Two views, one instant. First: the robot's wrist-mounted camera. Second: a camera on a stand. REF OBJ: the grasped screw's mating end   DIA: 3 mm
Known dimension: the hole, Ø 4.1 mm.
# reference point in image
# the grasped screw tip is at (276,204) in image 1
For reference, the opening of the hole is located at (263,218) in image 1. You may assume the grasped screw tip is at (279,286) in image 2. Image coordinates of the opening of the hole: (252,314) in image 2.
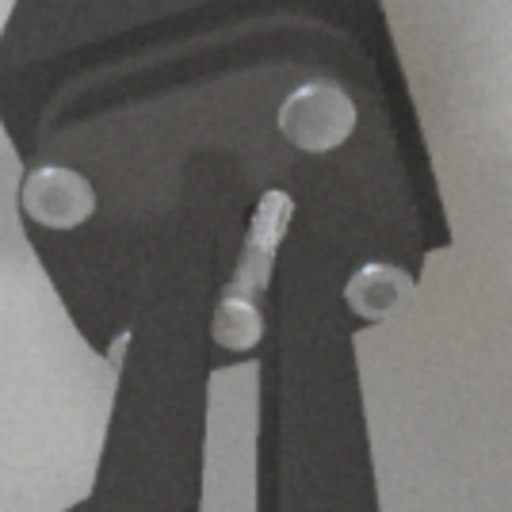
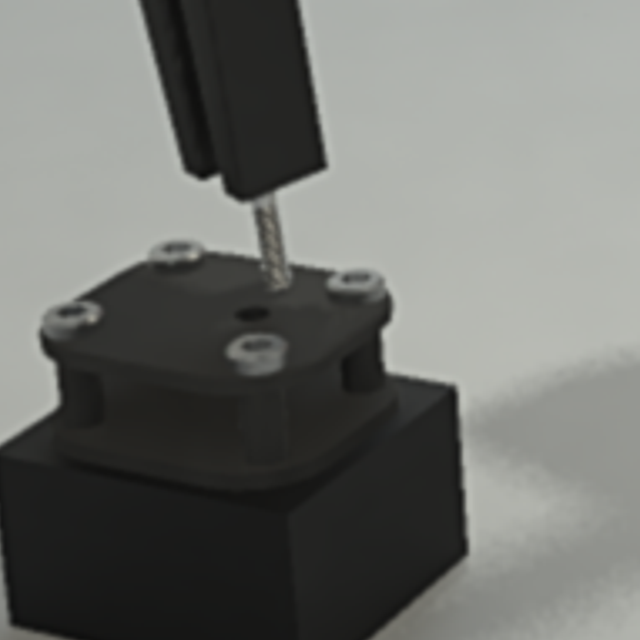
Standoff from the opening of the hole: 2.6 mm
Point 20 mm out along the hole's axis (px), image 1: (266,359)
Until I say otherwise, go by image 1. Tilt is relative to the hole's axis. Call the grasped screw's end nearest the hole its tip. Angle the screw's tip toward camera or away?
toward
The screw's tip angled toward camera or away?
away
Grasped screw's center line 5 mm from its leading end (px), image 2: (271,243)
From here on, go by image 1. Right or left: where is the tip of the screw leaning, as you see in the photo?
right
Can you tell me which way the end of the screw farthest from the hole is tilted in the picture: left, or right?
Left
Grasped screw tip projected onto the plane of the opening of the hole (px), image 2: (280,308)
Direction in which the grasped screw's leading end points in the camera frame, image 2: [0.15, 0.97, 0.17]
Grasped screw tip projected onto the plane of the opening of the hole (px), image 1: (275,189)
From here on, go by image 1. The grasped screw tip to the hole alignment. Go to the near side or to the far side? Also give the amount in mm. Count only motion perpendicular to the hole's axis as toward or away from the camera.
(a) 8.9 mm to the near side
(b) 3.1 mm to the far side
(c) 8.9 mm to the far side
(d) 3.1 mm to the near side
b
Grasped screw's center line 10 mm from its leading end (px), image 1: (255,266)
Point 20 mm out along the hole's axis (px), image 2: (236,145)
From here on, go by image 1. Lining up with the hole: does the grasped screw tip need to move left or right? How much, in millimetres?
1.2 mm left
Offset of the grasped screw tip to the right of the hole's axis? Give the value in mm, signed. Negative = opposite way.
1.2
